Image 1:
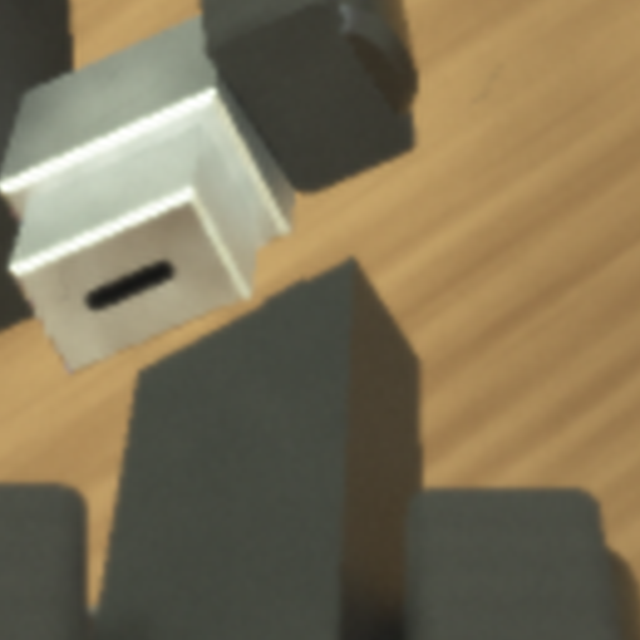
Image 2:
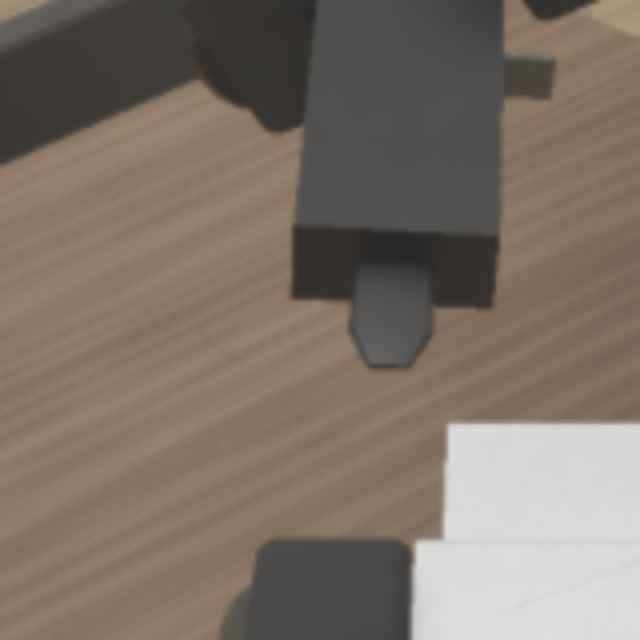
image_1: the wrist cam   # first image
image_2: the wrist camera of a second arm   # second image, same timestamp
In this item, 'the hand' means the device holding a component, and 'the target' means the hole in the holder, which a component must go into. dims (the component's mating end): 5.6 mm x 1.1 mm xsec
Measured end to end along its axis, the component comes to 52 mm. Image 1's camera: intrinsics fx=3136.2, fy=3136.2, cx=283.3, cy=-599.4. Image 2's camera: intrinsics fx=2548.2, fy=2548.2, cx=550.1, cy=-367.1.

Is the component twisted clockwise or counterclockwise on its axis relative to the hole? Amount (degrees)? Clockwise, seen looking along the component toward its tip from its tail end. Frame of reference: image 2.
5 deg counterclockwise

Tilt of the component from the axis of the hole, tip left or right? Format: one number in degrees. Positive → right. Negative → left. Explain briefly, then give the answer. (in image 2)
Tip at (388, 367)
30 mm back along its center line: (408, 43)
If it were straight, that would be at (409, 44)
The difference has a component of 1.2 px left
At about 13.53 px/mm, that's 1.2 / 13.53 = 0.1 mm
Its tail end leans asin(0.1 / 30) = 0° that way
Answer: 0

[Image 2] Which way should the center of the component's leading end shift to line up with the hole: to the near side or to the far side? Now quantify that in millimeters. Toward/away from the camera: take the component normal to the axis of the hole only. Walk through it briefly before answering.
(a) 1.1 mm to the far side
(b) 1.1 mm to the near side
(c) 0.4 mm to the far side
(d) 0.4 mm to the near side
Image 2: tip at (388, 367), hole at (550, 461)
Image 1: tip at (285, 292), hole at (130, 285)
Let g be the gap along the axis, d the offset away from image 2's camera, and s the offset to the right in image 2
s ≈ -10.4 mm
In image 2 it looks 5.8 mm out along the axis: 0.79 g - 0.62 d - 0.02 s = 5.8
In image 1 it looks -1.2 mm out along the axis: 0.47 g + 0.68 d + 0.55 s = -1.2
Solving: g = 8.0 mm, d = 1.1 mm
Answer: b

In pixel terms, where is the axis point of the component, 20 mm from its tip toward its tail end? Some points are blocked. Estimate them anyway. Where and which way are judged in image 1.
(269, 482)

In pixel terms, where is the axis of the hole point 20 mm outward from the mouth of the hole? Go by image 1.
(96, 466)

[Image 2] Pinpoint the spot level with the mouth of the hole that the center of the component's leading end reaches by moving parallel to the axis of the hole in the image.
(381, 469)

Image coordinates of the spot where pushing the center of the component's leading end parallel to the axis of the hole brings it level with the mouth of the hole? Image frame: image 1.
(291, 227)

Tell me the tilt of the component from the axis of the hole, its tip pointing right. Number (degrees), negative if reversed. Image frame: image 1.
0
